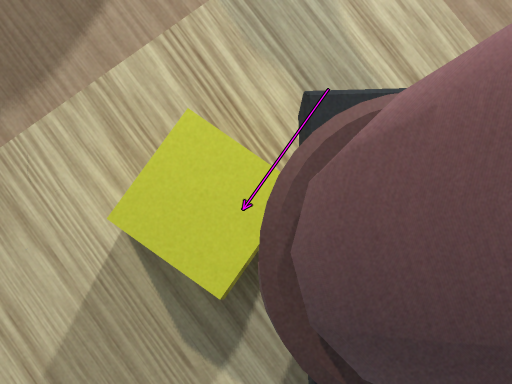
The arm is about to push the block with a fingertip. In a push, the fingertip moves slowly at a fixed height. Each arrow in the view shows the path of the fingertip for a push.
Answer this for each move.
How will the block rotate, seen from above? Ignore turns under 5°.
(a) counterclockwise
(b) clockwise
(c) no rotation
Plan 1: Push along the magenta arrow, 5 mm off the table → b
